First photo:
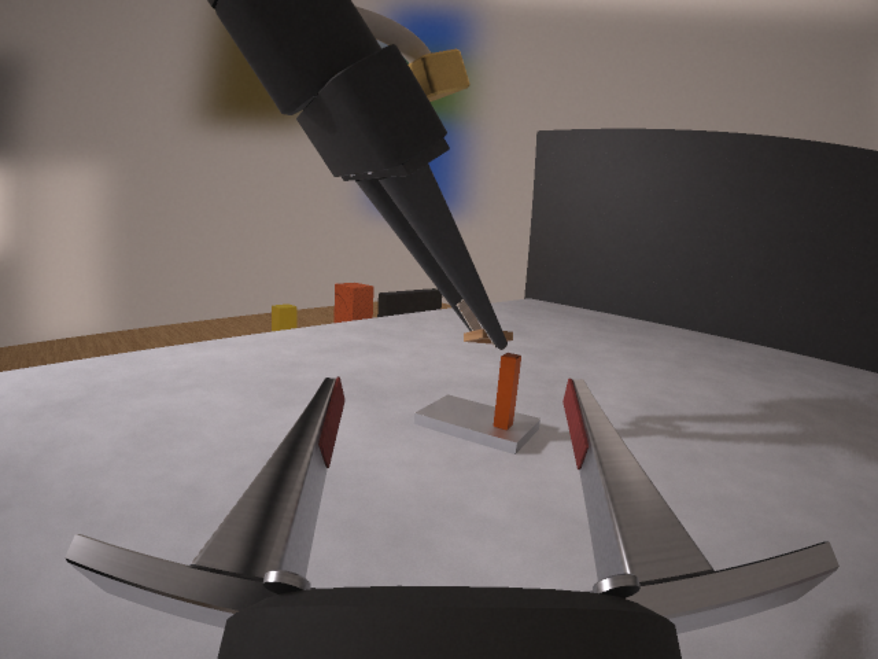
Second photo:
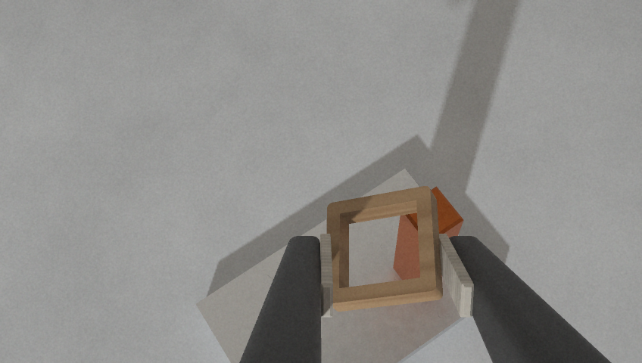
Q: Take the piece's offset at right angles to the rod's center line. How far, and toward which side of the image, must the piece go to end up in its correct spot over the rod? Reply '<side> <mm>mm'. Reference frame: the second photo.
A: right 8mm
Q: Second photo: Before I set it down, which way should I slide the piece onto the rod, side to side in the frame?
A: Right
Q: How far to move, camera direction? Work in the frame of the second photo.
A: 13 mm away from the camera.
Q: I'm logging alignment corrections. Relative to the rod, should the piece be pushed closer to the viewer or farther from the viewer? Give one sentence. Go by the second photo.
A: It should be pushed farther from the viewer.
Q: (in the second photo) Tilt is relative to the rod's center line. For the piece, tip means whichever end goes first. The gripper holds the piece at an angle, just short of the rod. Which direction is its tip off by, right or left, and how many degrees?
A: Right, 21 degrees
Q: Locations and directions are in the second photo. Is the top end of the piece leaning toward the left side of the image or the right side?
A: Left side
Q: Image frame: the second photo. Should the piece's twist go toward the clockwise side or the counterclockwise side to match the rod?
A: counterclockwise
